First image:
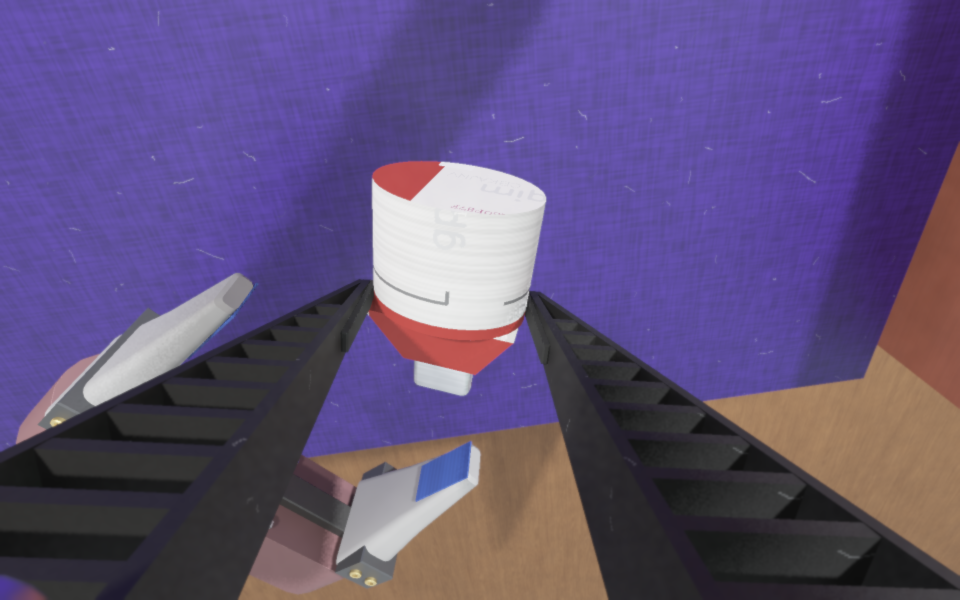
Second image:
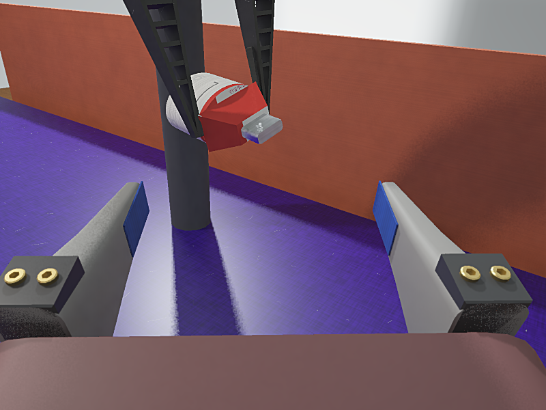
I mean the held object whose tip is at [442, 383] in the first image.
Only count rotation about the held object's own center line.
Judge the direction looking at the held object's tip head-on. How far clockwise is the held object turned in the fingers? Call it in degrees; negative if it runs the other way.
-14

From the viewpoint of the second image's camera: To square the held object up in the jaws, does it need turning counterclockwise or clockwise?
Clockwise

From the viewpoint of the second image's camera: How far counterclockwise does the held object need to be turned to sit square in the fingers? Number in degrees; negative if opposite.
-14
